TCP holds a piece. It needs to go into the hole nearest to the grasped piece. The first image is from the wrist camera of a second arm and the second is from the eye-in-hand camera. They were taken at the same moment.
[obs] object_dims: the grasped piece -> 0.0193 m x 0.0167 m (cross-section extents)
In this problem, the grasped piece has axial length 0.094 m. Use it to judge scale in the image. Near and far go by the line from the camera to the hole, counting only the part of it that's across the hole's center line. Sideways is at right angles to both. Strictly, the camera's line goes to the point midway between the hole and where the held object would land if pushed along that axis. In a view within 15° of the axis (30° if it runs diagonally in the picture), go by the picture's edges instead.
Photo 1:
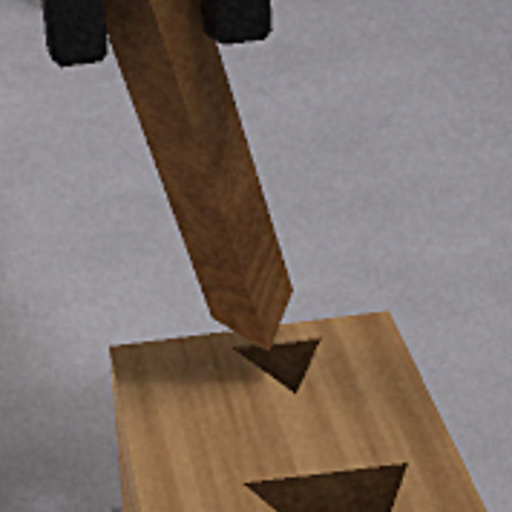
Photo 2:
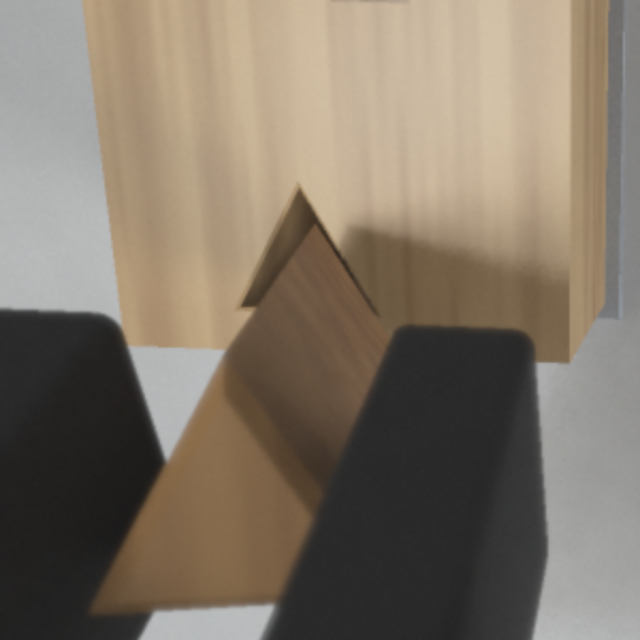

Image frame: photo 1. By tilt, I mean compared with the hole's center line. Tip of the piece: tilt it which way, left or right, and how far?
14.3° to the left

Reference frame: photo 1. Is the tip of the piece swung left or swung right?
It's swung right.

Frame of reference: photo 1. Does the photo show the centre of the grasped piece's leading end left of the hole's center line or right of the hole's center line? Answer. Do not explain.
Left

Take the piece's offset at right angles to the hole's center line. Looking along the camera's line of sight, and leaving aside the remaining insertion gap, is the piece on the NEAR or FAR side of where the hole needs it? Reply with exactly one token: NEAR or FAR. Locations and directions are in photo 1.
FAR

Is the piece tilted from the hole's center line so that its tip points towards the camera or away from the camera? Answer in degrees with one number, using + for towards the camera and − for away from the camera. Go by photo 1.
-3.9

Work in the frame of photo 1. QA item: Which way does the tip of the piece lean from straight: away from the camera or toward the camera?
The tip leans 3.9° away from the camera.

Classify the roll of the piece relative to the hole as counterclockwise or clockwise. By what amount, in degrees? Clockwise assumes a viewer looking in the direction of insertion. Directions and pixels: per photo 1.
0.0°
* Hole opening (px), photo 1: [283, 359]
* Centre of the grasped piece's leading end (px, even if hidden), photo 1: [259, 323]
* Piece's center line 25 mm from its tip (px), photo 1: [230, 239]
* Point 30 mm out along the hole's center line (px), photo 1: [287, 251]
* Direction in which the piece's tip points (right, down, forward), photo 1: [0.37, 0.71, 0.59]
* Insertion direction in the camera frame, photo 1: [0.12, 0.78, 0.62]
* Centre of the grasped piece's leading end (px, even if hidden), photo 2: [321, 305]
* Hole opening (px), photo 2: [304, 270]
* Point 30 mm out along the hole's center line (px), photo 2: [219, 301]
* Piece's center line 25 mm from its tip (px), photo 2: [309, 337]
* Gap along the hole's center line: 8 mm
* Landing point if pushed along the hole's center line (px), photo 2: [339, 296]
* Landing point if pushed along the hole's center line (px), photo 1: [258, 351]

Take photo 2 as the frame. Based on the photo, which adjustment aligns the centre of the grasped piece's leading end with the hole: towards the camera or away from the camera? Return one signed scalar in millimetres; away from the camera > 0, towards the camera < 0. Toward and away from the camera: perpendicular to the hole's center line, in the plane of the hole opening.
+3

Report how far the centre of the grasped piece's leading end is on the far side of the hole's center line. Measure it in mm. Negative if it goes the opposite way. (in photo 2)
-3
